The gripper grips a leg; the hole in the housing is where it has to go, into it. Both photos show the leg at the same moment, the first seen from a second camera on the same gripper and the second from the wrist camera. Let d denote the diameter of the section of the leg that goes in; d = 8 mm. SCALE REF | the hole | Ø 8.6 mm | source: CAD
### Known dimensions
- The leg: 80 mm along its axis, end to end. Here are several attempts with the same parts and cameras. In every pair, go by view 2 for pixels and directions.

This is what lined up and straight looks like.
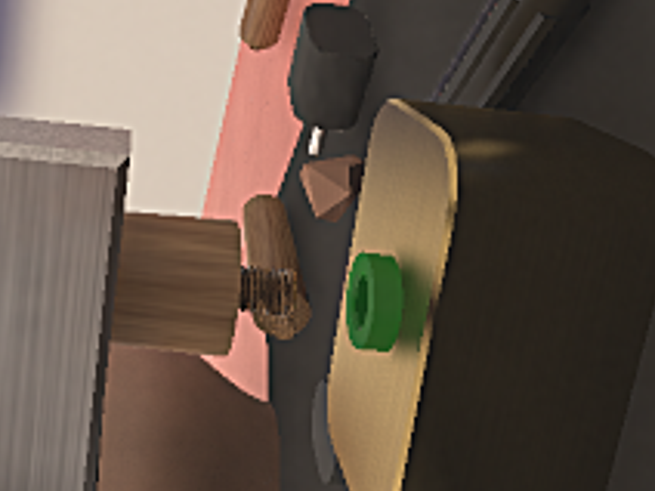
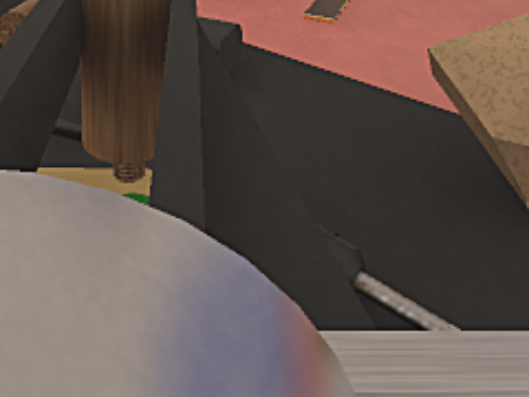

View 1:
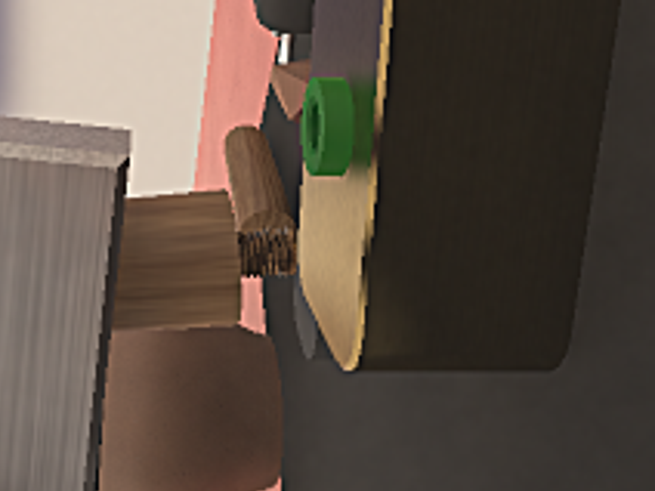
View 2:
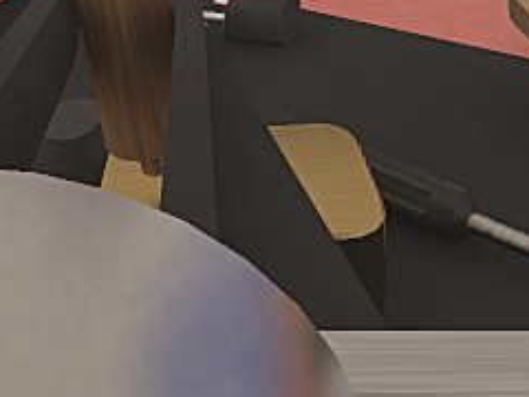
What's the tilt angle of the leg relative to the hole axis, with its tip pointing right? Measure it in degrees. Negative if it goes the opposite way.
5
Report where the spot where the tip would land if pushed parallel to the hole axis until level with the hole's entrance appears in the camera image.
(158, 173)
